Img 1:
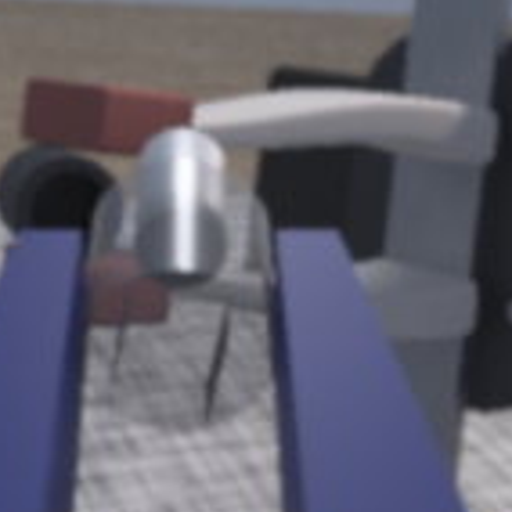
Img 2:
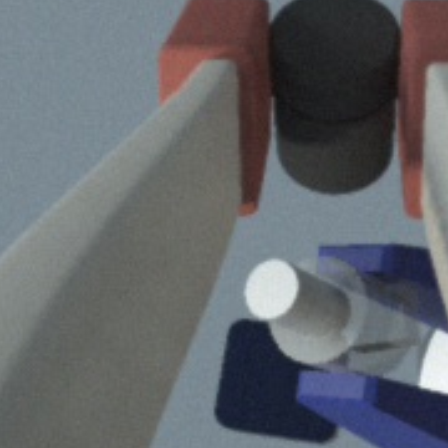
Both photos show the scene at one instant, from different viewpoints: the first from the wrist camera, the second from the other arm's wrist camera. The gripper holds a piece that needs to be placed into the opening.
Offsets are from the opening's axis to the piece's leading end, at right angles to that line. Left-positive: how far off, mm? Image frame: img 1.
-8.1 mm
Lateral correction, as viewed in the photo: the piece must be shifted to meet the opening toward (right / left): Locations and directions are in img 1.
Left
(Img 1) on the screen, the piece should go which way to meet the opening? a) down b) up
a
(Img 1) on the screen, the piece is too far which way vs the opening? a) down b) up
b
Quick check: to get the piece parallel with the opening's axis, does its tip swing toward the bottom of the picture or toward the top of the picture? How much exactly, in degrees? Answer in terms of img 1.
25.5 degrees down
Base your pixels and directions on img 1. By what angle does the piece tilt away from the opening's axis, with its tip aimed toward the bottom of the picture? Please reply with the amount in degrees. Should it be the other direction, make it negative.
-25.5
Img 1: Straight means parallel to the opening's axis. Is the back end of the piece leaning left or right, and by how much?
Left, 14.7°
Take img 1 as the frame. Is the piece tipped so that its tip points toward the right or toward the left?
Its tip points toward the right.
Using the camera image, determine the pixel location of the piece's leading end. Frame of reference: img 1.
[181, 163]
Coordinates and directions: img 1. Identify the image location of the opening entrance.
[70, 211]
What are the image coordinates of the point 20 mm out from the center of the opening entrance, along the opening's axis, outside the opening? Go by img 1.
[98, 230]
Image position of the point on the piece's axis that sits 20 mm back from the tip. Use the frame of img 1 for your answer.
[180, 258]
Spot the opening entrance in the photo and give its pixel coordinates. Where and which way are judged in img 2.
[335, 147]
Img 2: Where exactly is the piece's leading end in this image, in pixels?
[271, 289]
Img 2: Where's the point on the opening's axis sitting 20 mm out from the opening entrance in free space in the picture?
[335, 220]
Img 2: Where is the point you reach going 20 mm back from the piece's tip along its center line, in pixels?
[329, 314]
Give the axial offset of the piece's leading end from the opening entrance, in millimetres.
30.8
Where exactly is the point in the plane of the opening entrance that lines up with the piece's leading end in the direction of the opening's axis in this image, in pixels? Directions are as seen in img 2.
[257, 186]
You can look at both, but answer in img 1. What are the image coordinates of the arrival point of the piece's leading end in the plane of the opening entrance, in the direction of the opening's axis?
[125, 145]
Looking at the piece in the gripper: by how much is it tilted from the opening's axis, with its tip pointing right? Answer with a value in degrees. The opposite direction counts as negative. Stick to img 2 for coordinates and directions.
-28.4
